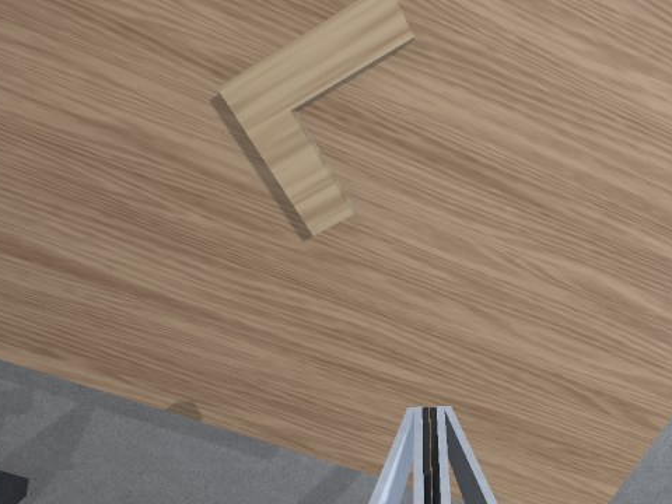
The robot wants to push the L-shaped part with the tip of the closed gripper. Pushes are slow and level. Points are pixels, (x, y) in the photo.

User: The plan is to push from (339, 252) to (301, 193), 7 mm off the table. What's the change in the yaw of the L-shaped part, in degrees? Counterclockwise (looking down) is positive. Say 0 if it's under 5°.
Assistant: -12
